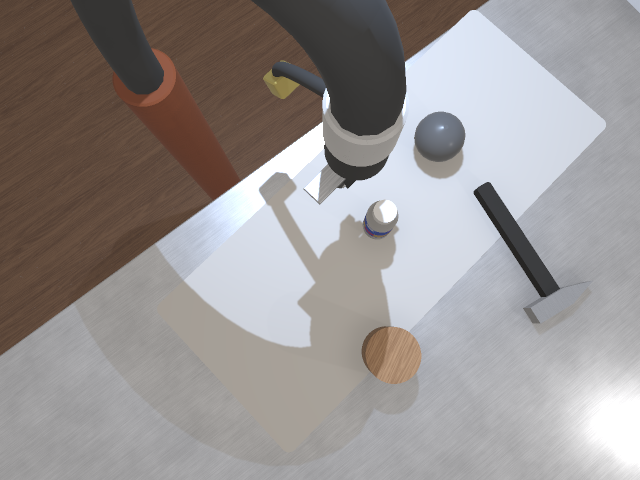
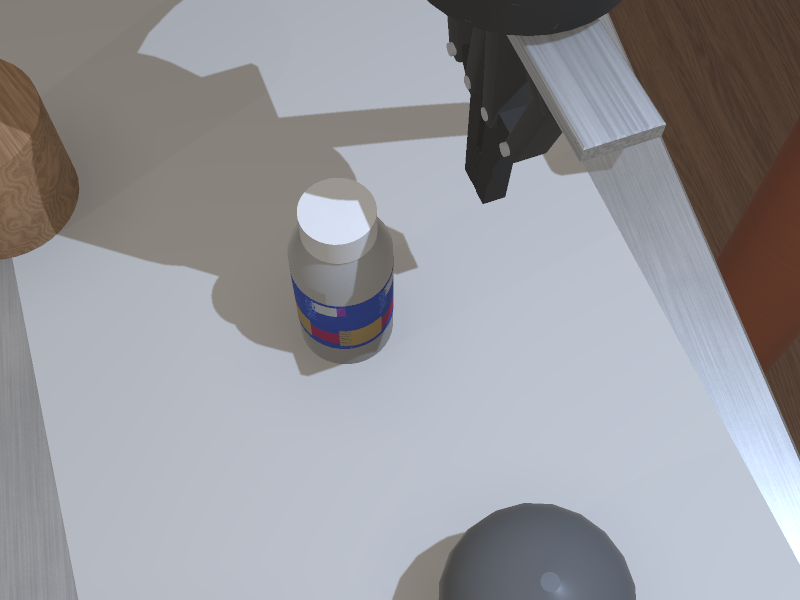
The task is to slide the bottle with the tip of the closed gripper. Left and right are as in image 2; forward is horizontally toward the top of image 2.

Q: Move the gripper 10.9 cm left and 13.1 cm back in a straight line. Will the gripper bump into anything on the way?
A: No.
